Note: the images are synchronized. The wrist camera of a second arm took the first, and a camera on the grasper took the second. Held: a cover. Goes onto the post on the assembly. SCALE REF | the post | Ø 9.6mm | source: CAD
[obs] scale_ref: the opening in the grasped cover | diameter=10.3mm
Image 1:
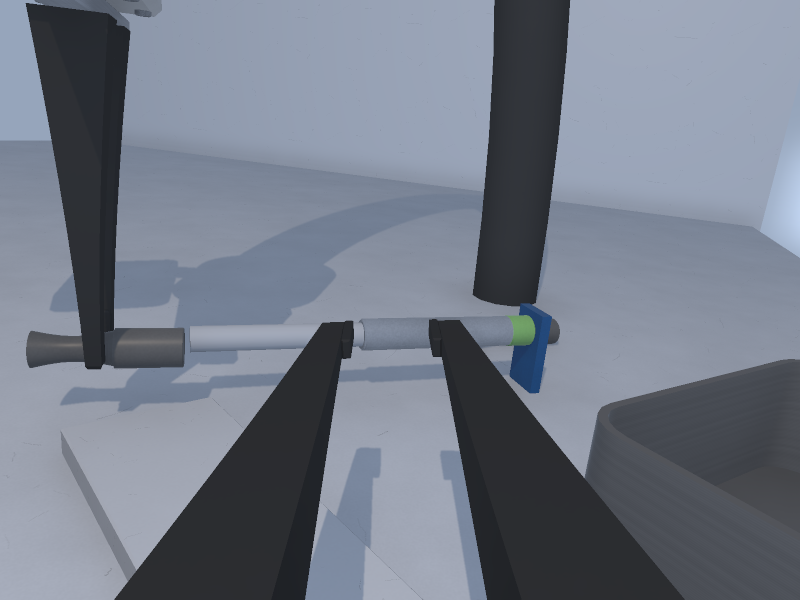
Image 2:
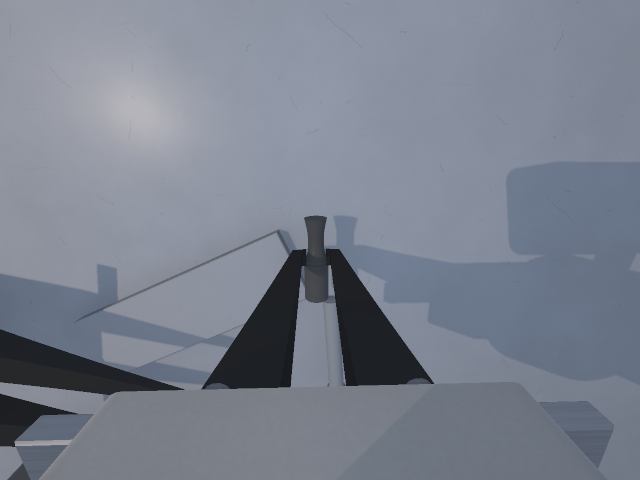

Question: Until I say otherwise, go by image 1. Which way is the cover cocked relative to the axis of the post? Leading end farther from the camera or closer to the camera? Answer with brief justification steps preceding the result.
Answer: If it were straight, the cover would be seen about 89° from end-on
It's seen about 93° from end-on
Its rear end leans 93 - 89 = 4° farther from the camera, so its leading end points closer to the camera
Final answer: closer

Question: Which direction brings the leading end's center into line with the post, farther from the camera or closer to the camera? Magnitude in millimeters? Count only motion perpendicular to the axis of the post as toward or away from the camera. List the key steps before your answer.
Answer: Image 1: leading end at [184, 347], post at [189, 339]
Image 2: leading end at [316, 297], post at [330, 299]
Let g be the gap along the axis, d the offset away from image 1's camera, and s the offset downward in image 1
s ≈ 2.9 mm
In image 1 it looks 2.0 mm out along the axis: 1.0 g + 0.02 d = 2.0
In image 2 it looks -8.1 mm across the axis (right is positive): 0.92 d - 0.38 s = -8.1
Solving: g = 2.2 mm, d = -7.6 mm
Final answer: farther, 7.6 mm

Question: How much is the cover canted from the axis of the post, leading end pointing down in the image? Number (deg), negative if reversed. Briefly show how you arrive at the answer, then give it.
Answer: Leading end at [184, 347]
30 mm back along its center line: [90, 348]
If it were straight, that would be at [89, 350]
The difference has a component of 1.7 px up in the image
At about 2.98 px/mm, that's 1.7 / 2.98 = 0.6 mm
Its rear end leans asin(0.6 / 30) = 1° that way, so its leading end points down in the image
Final answer: 1

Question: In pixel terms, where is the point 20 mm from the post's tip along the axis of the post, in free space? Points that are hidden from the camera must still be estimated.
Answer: [130, 340]

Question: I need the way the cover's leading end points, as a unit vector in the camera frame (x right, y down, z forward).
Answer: [0.96, 0.01, 0.29]

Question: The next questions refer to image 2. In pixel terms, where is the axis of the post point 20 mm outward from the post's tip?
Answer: [328, 268]

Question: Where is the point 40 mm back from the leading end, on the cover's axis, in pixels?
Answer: [315, 231]

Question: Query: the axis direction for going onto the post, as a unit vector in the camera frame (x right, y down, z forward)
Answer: [0.07, 0.95, 0.29]

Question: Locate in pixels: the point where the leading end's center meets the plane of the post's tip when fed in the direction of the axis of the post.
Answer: [317, 300]

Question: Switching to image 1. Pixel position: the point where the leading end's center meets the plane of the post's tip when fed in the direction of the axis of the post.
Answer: [190, 347]

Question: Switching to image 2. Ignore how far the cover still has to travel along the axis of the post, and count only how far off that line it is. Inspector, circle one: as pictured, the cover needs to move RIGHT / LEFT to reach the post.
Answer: Right

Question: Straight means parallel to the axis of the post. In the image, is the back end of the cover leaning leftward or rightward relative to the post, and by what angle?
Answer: Rightward, 3°

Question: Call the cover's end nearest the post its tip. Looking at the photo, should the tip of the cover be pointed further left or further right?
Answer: It should be pointed further right.

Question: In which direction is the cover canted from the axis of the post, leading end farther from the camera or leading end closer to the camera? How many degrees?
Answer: 0 degrees
